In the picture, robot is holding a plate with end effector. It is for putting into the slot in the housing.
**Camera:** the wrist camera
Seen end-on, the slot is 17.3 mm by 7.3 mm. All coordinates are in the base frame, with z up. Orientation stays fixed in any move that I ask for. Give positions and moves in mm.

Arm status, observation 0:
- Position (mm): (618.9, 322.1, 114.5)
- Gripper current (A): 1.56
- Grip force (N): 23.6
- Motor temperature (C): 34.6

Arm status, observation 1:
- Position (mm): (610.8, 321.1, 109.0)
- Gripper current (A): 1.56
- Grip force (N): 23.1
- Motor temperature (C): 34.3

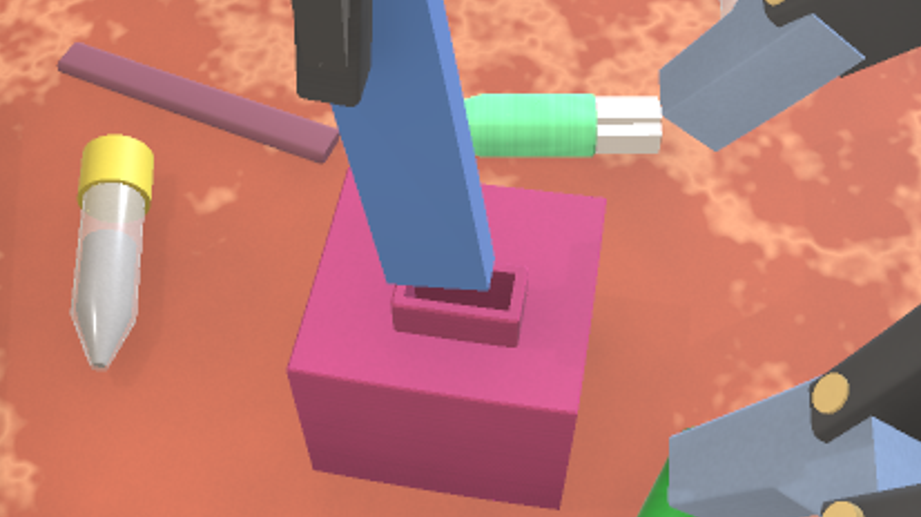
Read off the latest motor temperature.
34.3 C
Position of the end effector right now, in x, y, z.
(610.8, 321.1, 109.0)
